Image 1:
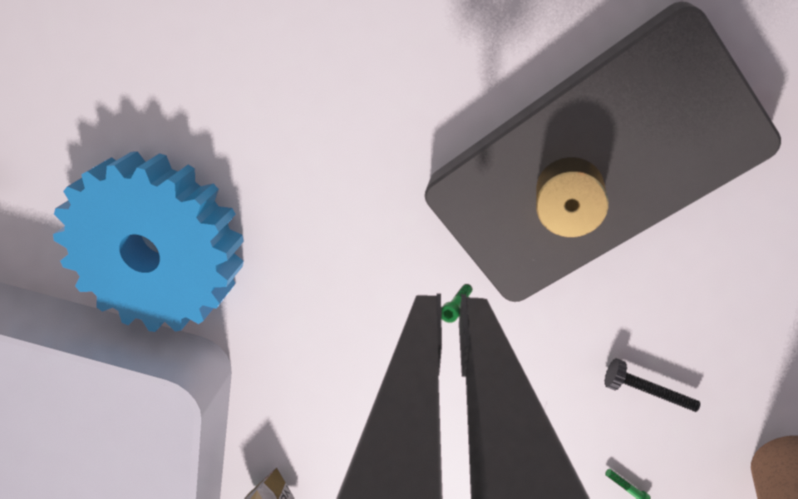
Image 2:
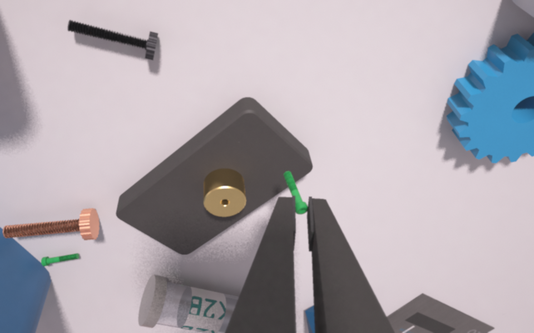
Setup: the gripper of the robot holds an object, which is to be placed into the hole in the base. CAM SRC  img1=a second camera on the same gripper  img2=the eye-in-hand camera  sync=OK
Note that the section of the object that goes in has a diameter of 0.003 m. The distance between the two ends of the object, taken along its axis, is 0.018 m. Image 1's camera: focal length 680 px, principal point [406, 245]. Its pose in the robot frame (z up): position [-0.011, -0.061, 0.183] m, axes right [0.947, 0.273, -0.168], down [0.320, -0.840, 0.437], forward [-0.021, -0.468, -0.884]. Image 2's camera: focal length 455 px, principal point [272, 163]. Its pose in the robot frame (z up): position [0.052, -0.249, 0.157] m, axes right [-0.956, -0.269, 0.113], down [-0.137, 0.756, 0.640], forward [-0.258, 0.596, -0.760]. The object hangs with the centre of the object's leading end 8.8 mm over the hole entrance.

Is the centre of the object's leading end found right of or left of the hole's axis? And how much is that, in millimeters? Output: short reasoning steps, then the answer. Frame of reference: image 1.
Leading end at [467, 288], hole at [571, 205]
Gap along the axis ≈ 8.8 mm
Pushed straight in, it lands at [470, 272]
Its miss has a component of 98.0 px left
Scale that way ≈ 3.94 px/mm
Offset = 98.0 / 3.94 = 24.9 mm
Answer: 24.9 mm left
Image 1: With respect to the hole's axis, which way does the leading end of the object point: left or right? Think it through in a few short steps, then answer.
Leading end at [467, 288]
10 mm back along its center line: [457, 302]
If it were straight, that would be at [463, 308]
The difference has a component of 6.8 px left
At about 4.13 px/mm, that's 6.8 / 4.13 = 1.6 mm
Its rear end leans asin(1.6 / 10) = 9° that way, so its leading end points right
Answer: Right
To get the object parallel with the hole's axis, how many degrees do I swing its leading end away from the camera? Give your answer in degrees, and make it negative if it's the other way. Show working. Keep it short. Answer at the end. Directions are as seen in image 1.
Leading end at [467, 288]
10 mm back along its center line: [457, 302]
If it were straight, that would be at [463, 308]
The difference has a component of 5.4 px toward the camera
At about 3.55 px/mm, that's 5.4 / 3.55 = 1.5 mm
Its rear end leans asin(1.5 / 10) = 9° that way, so its leading end points away from the camera
Answer: -9
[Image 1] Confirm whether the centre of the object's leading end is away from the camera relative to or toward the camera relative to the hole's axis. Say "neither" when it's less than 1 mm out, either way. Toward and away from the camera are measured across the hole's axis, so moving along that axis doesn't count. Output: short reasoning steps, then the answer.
Image 1: leading end at [467, 288], hole at [571, 205]
Image 2: leading end at [287, 173], hole at [225, 202]
Let g be the gap along the axis, d the offset away from image 1's camera, and s the offset to the right in image 1
s ≈ -24.9 mm
In image 1 it looks 17.6 mm out along the axis: 0.39 g + 0.91 d + 0.17 s = 17.6
In image 2 it looks -9.4 mm out along the axis: 0.7 g - 0.71 d + 0.05 s = -9.4
Solving: g = 8.8 mm, d = 20.2 mm
Answer: Away
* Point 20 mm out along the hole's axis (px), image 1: [576, 240]
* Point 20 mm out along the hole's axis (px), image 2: [226, 239]
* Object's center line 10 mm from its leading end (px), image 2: [295, 194]
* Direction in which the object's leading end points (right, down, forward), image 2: [-0.28, -0.72, 0.63]
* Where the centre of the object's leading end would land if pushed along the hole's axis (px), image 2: [284, 158]
